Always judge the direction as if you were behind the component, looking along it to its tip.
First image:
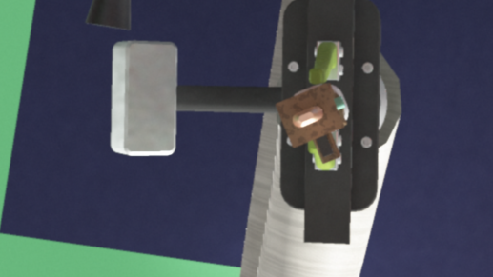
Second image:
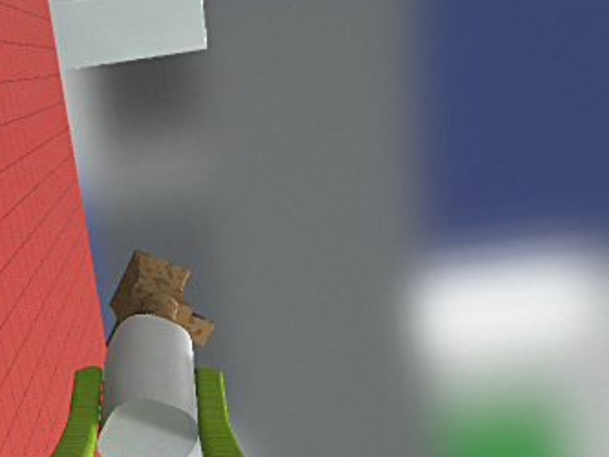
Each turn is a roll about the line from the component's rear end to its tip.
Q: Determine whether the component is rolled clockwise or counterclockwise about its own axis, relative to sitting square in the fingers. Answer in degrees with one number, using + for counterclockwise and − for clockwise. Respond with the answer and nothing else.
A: -24
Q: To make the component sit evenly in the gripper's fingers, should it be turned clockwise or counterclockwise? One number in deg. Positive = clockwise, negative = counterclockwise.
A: -24
